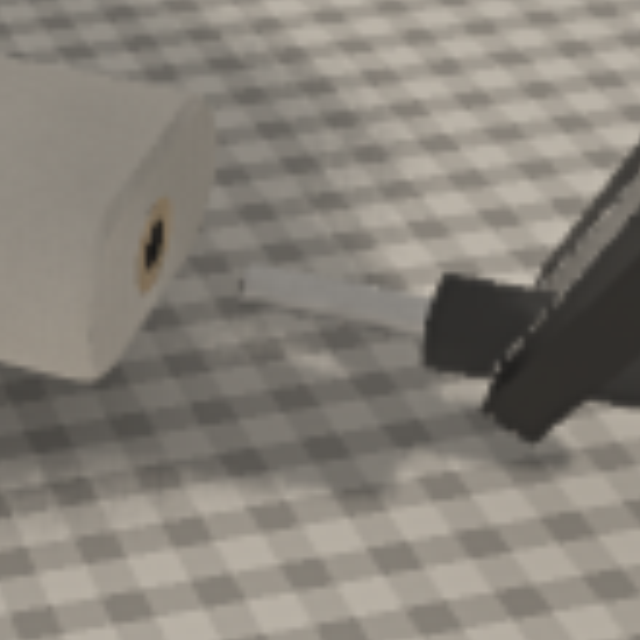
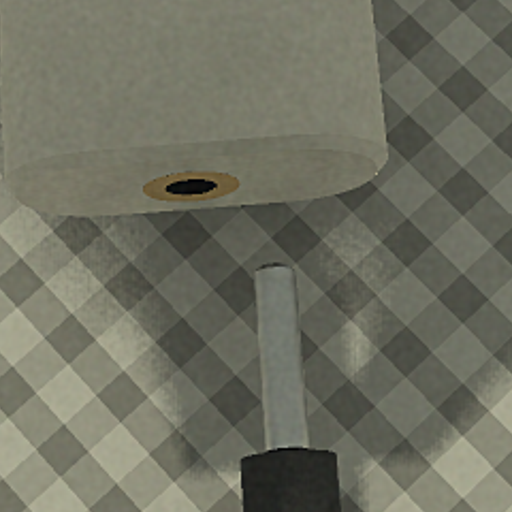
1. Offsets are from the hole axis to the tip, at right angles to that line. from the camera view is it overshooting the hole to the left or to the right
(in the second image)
to the right
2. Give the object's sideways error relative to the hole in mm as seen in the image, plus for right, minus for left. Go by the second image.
+7.1 mm
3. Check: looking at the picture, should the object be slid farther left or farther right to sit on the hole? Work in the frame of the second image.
Farther left
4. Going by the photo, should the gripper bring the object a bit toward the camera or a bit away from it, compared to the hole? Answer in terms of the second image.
A bit toward the camera, 6.8 mm.
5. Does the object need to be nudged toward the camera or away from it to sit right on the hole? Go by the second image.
Toward it
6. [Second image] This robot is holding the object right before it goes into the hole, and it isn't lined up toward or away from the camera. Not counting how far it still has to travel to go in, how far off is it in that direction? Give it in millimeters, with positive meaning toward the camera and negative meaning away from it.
-6.8 mm
